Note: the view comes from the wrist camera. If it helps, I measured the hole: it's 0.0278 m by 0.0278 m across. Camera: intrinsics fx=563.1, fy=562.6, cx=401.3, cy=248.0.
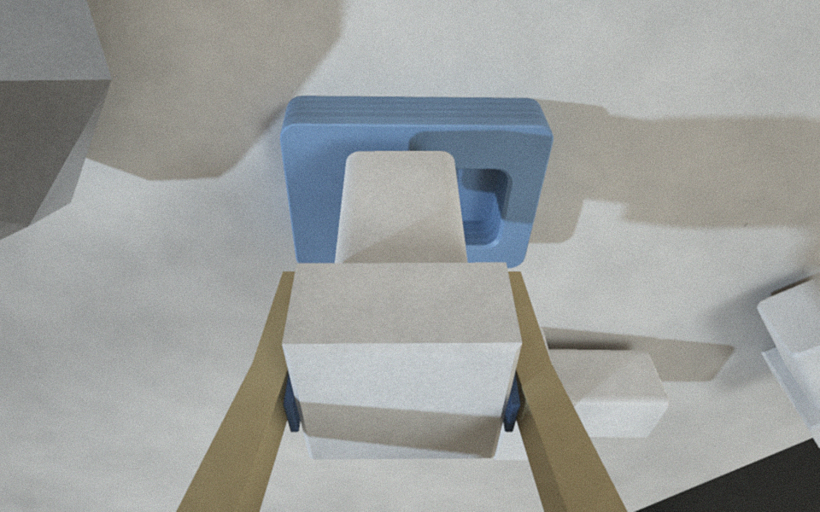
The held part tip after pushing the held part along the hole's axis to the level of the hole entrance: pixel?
(399, 167)
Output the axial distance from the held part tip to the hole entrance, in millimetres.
11 mm
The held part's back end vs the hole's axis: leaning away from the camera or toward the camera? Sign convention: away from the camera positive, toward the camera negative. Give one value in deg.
+1.0
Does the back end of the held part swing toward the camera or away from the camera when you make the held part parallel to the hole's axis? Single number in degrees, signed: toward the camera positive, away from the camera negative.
+1.0
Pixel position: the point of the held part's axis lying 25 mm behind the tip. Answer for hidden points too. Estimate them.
(401, 262)
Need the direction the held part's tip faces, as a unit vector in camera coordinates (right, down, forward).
[-0.01, -0.69, 0.73]
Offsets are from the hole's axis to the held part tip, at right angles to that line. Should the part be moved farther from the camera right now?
Yes
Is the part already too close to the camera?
Yes
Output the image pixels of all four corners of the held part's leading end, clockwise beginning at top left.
(350, 152), (449, 152), (444, 226), (356, 227)
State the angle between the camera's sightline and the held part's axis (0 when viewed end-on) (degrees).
37.7°
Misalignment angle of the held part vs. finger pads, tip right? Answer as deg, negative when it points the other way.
-0.4
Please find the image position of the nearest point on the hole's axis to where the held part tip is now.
(459, 237)
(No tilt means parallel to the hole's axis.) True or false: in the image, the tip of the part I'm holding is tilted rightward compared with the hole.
True
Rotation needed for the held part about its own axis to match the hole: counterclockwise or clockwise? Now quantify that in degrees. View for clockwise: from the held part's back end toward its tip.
Clockwise, 1.7°
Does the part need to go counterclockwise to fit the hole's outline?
No
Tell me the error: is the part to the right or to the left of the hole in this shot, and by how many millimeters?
To the left, 14 millimeters
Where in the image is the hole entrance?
(455, 211)
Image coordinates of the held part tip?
(400, 191)
